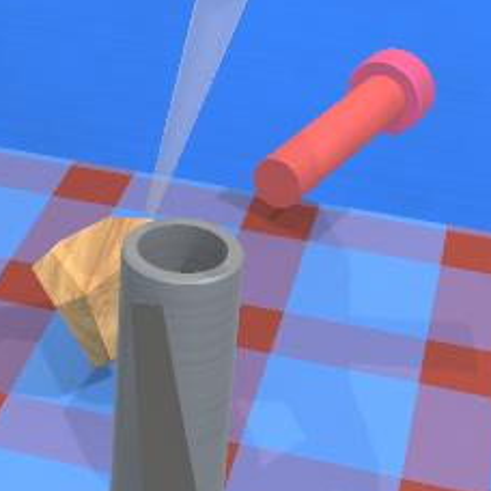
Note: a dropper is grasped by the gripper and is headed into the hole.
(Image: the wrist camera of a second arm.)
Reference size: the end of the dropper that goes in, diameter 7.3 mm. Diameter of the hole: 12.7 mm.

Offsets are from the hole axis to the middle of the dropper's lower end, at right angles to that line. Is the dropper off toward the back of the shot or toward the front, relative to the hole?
Toward the back
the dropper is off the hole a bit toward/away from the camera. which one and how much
away, 5 mm
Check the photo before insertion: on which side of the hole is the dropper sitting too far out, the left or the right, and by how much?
The left, 5 mm
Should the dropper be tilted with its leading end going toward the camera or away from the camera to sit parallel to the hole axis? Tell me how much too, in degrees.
toward, 1°
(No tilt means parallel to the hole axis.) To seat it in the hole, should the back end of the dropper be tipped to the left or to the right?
left
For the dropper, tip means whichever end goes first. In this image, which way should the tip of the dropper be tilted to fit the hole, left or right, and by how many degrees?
Right, 13 degrees
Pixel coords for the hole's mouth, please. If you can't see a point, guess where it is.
(182, 248)
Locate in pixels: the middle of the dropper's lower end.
(150, 211)
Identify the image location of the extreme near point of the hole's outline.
(181, 273)
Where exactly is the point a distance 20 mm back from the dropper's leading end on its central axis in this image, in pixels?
(190, 90)
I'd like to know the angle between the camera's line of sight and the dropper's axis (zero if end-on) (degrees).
59°
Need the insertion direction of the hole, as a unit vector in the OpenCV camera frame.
[-0.03, 0.90, 0.44]
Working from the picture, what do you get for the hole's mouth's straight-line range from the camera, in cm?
21.7 cm
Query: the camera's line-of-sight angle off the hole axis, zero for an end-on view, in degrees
58°
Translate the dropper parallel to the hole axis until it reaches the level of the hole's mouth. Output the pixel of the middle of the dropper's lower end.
(149, 227)
